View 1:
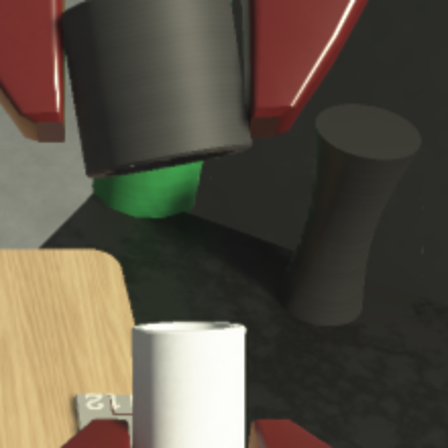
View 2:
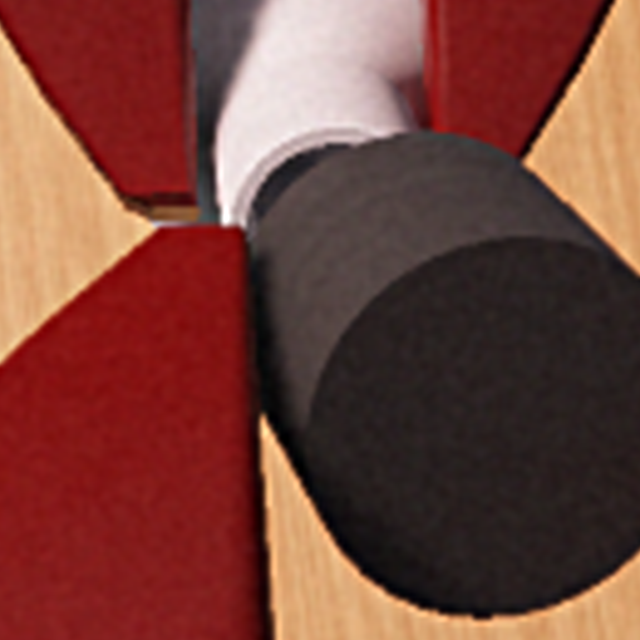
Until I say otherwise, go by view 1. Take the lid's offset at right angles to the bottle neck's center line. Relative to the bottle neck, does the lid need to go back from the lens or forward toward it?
Back from the lens, 1.9 mm.
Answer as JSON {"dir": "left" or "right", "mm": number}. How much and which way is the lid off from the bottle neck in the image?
{"dir": "left", "mm": 1.9}
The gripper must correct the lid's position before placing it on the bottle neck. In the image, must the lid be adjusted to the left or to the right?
To the right
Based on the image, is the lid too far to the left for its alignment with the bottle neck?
Yes
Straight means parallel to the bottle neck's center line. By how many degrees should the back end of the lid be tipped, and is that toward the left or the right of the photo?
9°, toward the right.
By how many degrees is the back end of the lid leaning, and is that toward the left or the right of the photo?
9°, toward the left.
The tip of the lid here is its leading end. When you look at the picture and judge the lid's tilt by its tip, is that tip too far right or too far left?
The tip is too far right.
